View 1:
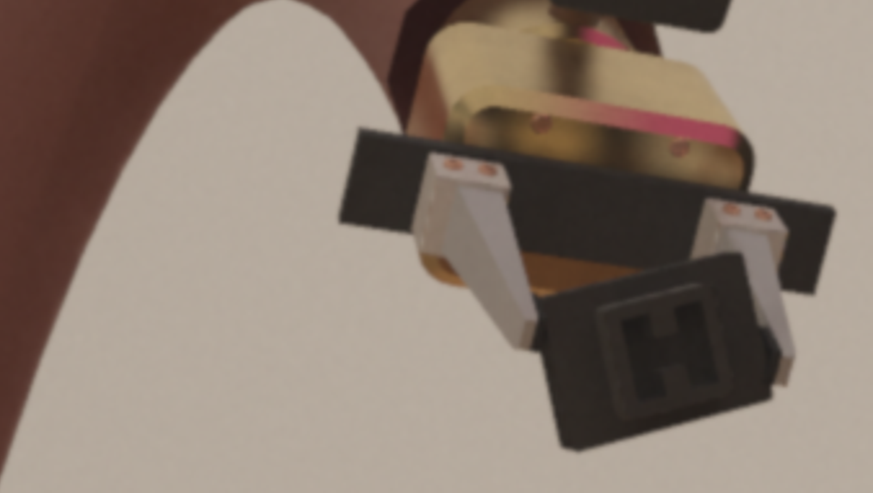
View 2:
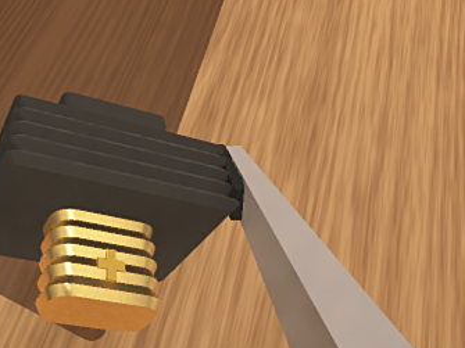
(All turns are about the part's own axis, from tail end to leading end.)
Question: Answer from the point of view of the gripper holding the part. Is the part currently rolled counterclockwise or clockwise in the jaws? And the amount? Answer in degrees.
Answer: clockwise, 22°

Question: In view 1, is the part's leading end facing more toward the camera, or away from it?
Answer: toward

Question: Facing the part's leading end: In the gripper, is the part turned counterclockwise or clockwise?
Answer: counterclockwise

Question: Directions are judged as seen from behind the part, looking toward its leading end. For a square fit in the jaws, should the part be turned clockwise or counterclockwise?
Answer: counterclockwise
